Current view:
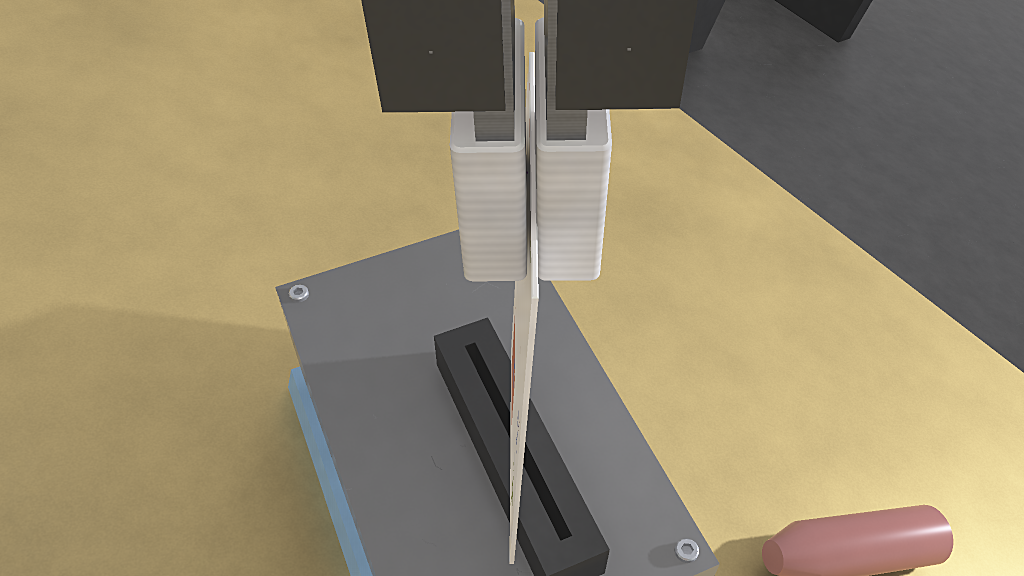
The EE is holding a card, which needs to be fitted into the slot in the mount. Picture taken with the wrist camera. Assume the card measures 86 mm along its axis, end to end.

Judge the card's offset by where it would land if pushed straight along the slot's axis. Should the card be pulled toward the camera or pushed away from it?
pushed
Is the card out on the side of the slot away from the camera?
No
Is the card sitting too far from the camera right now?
No
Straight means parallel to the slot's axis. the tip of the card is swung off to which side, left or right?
left
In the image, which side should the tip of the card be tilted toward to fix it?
Right
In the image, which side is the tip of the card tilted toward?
Left
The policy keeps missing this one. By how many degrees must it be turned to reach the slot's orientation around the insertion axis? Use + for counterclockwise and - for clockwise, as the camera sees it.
23.8°
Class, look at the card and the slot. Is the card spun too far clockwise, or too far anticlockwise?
clockwise
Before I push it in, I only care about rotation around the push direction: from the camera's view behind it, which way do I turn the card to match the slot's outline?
Counterclockwise
